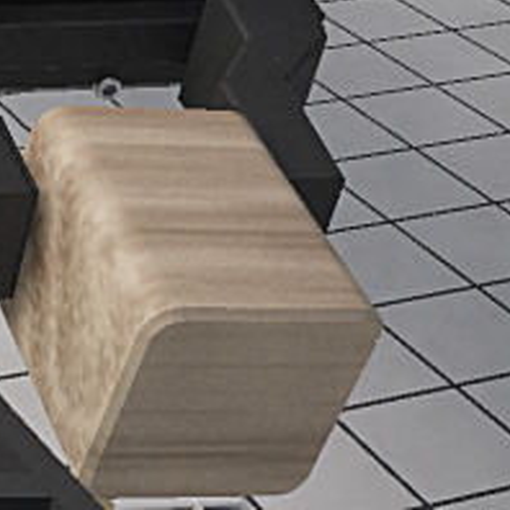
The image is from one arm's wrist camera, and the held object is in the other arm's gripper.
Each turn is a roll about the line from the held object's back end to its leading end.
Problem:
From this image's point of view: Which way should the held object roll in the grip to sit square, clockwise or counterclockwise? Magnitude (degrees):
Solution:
counterclockwise, 5 degrees
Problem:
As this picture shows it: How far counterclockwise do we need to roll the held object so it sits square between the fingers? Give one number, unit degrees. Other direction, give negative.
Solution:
+5
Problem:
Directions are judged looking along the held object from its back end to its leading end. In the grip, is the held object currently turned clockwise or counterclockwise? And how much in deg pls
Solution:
counterclockwise, 5 degrees
